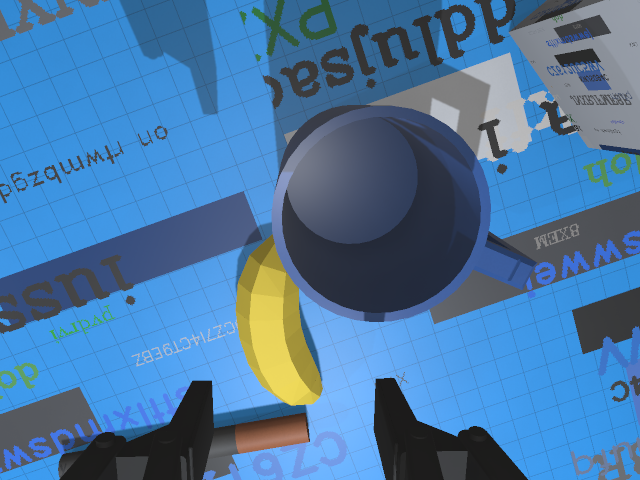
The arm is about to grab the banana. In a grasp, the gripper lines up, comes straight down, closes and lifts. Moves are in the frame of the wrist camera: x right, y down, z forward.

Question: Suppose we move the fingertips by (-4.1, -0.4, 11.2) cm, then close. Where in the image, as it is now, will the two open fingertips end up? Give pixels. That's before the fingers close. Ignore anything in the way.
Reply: (176, 333) and (275, 333)

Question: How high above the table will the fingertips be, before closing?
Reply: 1.8 cm

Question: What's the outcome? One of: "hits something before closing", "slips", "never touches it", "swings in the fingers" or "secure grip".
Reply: hits something before closing
